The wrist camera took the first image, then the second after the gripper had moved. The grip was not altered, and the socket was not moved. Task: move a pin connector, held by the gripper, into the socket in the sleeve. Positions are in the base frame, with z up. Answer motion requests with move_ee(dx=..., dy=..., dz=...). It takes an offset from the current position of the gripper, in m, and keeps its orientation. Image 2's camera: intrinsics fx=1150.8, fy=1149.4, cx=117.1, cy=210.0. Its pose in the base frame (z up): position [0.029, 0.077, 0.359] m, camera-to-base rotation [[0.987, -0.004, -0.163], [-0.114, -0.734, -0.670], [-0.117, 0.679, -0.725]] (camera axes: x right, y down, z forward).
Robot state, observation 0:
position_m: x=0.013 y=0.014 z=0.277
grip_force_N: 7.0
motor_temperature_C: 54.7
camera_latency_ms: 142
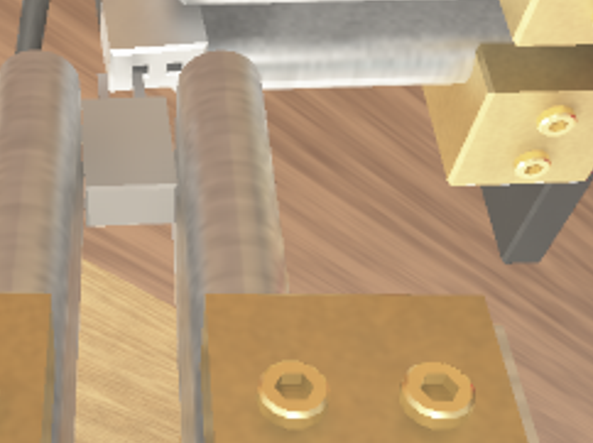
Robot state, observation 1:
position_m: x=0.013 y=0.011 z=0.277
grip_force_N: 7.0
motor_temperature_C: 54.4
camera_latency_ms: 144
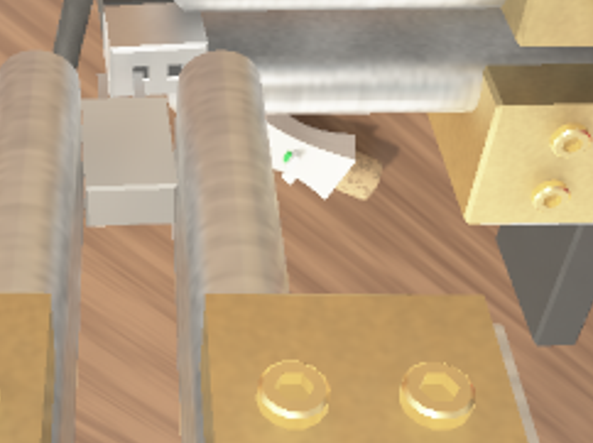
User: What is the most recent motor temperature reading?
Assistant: 54.4 C
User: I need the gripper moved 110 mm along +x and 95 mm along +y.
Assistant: move_ee(dx=0.110, dy=0.095, dz=0.000)
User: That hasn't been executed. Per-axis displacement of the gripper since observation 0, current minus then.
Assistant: x=0.000 y=-0.003 z=0.000
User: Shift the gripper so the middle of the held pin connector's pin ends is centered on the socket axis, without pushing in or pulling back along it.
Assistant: move_ee(dx=0.004, dy=0.000, dz=-0.001)
